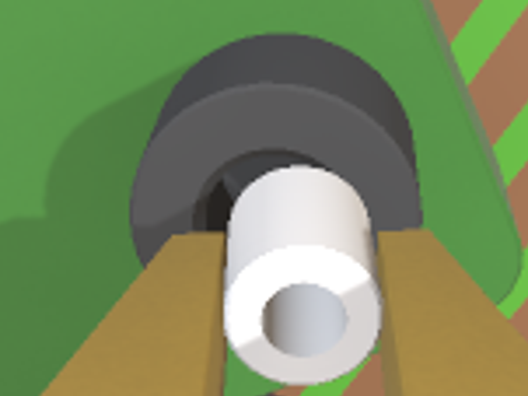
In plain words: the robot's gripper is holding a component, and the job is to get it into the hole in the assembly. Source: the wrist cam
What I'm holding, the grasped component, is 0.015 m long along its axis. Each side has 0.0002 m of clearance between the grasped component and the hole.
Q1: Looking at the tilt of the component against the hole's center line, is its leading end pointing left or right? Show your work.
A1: Leading end at (299, 231)
10 mm back along its center line: (302, 290)
If it were straight, that would be at (293, 290)
The difference has a component of 8.5 px right
At about 13.2 px/mm, that's 8.5 / 13.2 = 0.6 mm
Its back end leans asin(0.6 / 10) = 3° that way, so its leading end points left
Final answer: Left
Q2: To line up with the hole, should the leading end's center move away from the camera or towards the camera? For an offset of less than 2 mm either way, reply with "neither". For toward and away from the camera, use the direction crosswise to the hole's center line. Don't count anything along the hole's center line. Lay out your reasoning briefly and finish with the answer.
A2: Leading end at (299, 231), hole at (275, 226)
Gap along the axis ≈ 1.5 mm
Pushed straight in, it lands at (300, 223)
Its miss has a component of 5.3 px towards the camera
Scale that way ≈ 10.67 px/mm
Offset = 5.3 / 10.67 = 0.5 mm
Final answer: neither
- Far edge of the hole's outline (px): (268, 287)
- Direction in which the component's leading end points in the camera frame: [-0.04, -0.48, 0.87]
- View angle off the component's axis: 26 degrees
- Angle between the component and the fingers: 3 degrees
